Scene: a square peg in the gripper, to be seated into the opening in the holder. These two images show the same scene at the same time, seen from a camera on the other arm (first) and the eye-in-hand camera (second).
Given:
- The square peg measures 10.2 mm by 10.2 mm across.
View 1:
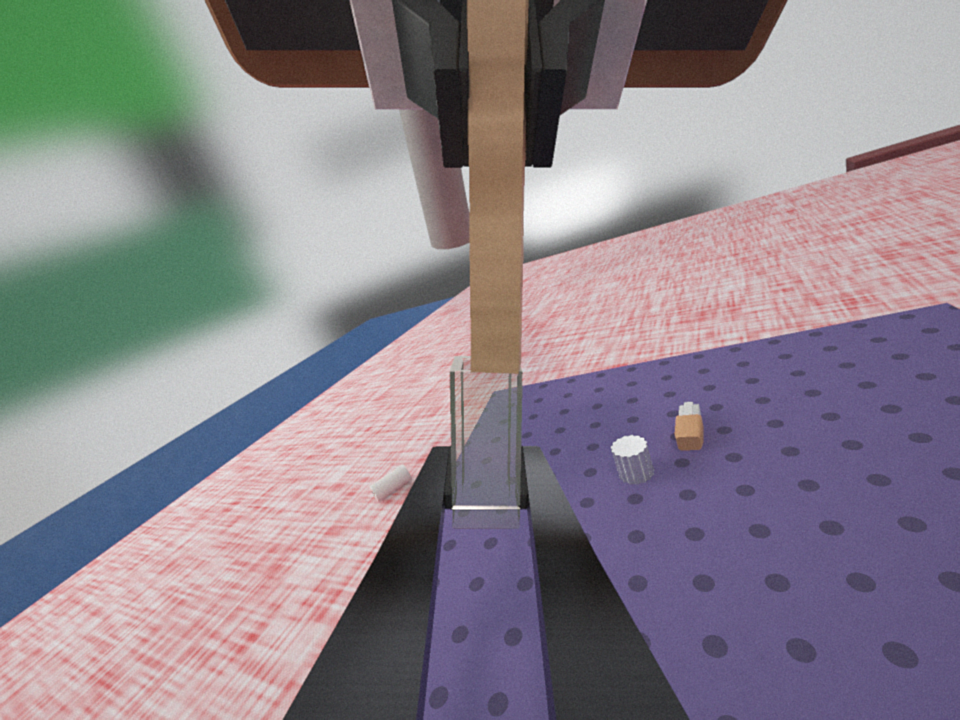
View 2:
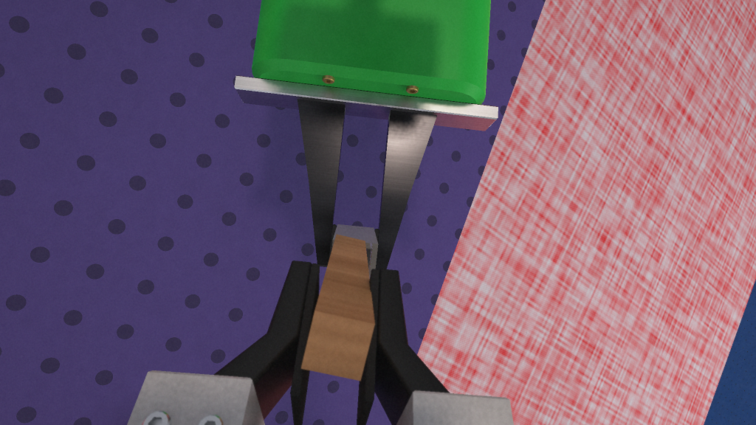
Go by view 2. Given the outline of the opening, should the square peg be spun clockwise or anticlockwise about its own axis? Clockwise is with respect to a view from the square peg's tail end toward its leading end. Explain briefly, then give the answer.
Across its leading end, its midline runs from (332,248) to (361,254)
Matched to the opening, that would run from (332,250) to (362,253)
So it's rolled about 8° clockwise
Answer: anticlockwise
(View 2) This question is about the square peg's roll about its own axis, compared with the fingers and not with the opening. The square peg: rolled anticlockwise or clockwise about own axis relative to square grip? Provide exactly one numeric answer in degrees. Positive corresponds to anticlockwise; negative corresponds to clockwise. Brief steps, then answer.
Across its leading end, its midline runs from (332,248) to (361,254)
Square in the fingers, that would run from (332,250) to (362,253)
So it's rolled about 8° clockwise
Answer: -8
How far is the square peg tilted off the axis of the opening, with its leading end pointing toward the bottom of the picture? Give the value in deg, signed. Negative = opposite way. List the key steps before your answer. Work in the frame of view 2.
Leading end at (347,251)
50 mm back along its center line: (343,295)
If it were straight, that would be at (343,295)
The difference has a component of 0.0 px toward the bottom of the picture
At about 4.19 px/mm, that's 0.0 / 4.19 = 0.0 mm
Its tail end leans asin(0.0 / 50) = 0° that way
Answer: 0
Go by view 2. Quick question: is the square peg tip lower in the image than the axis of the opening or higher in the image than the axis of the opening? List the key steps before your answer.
Leading end at (347,251), opening at (353,263)
Gap along the axis ≈ 0.2 mm
Pushed straight in, it lands at (347,251)
Its miss has a component of 12.4 px toward the top of the picture
Scale that way ≈ 2.82 px/mm
Offset = 12.4 / 2.82 = 4.4 mm
Answer: higher
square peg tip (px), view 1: (497,367)
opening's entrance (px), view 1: (486,363)
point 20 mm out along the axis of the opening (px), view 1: (486,276)
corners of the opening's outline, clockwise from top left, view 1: (463,358), (508,358), (511,369), (460,369)
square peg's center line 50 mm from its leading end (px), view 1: (498,120)
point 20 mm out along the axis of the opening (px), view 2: (352,279)
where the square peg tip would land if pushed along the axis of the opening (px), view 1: (497,367)
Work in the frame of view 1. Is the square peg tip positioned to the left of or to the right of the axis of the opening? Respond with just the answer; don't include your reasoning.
right
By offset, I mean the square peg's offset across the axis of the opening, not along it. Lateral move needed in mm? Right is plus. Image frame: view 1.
-2.5 mm
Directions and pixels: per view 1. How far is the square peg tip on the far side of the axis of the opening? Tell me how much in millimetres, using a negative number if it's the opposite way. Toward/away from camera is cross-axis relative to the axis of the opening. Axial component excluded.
-4.1
